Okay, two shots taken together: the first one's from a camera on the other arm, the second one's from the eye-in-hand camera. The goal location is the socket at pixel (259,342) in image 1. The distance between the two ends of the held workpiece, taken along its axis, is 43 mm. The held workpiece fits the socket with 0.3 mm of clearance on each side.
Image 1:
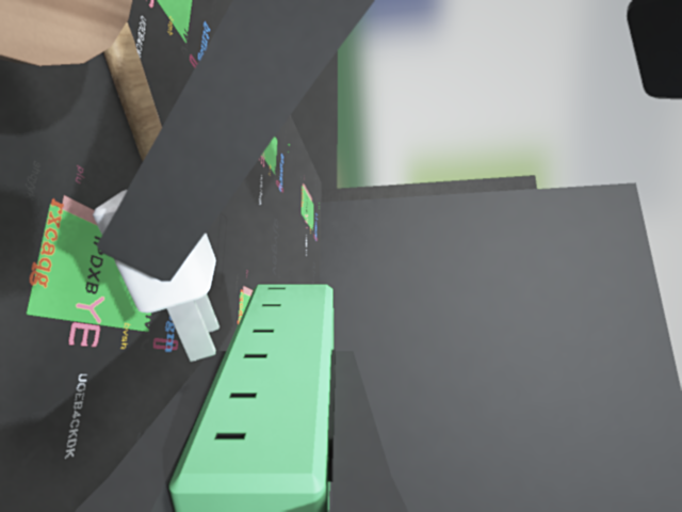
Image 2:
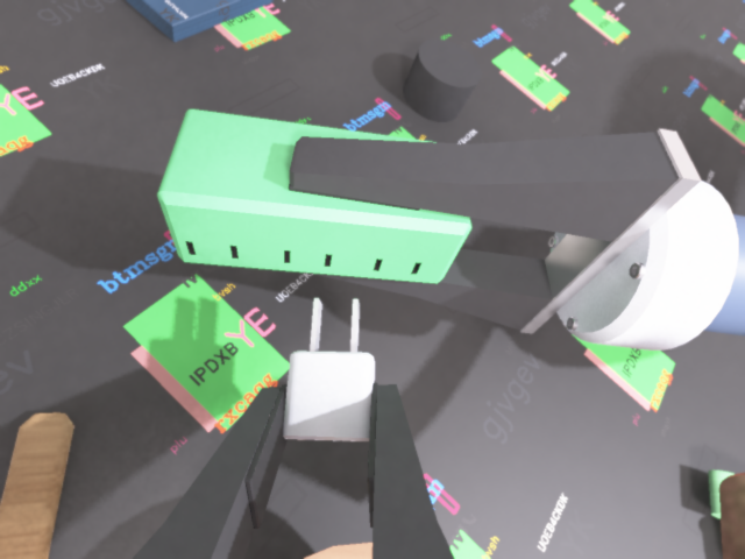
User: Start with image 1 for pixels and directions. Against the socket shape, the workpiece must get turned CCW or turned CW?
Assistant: CW
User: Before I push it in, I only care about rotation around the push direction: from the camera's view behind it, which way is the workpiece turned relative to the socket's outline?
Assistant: Counterclockwise
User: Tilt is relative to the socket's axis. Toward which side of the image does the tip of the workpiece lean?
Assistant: Right
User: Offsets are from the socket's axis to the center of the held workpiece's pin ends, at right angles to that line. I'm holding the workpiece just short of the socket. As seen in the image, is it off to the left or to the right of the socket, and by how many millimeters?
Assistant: To the left, 14.7 mm
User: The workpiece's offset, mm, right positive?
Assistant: -14.7 mm
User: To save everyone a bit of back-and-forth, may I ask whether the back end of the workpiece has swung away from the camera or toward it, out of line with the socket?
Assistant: Away
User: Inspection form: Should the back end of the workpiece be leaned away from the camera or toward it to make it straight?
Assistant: The back end should be leaned 4.0° toward the camera.
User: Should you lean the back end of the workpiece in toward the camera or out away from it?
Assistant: toward
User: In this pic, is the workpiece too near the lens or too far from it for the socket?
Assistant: Too near
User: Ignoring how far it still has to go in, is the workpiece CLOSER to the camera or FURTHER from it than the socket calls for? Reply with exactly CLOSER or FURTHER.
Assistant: CLOSER
